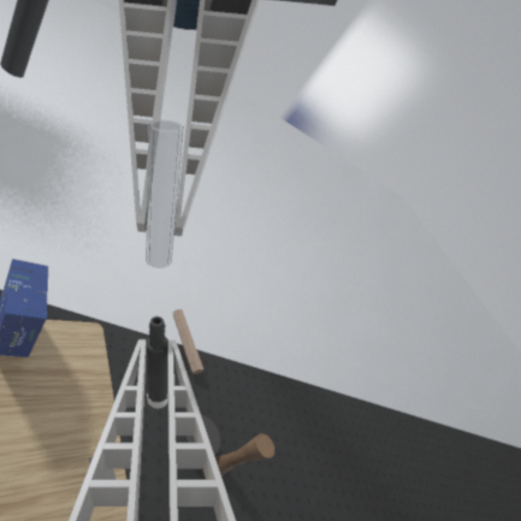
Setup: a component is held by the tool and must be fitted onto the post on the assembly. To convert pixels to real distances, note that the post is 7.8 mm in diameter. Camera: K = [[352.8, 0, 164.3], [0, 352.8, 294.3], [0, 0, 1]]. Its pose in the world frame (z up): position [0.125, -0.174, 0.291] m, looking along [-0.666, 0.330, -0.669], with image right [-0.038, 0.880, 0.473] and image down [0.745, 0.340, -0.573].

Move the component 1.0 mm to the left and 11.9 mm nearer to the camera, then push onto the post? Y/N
No. Tilt the component's back end 3° to the left, pivoting on its leading end. Then make that move, and slide it straight on.

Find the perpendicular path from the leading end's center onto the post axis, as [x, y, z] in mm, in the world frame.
[11.9, -0.8, 0.8]

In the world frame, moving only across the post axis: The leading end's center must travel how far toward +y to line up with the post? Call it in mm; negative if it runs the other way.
-0.8

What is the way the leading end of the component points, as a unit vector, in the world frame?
[0.08, 0.42, -0.90]

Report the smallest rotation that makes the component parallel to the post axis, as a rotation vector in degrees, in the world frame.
[3, -1, 0]
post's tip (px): [157, 321]
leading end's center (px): [158, 260]
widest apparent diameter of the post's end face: 14 px
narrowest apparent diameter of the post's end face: 10 px
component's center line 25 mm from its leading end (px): [161, 206]
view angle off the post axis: 43°
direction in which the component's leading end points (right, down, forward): [-0.06, 0.72, 0.69]
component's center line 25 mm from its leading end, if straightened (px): [158, 206]
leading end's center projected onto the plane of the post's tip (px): [159, 302]
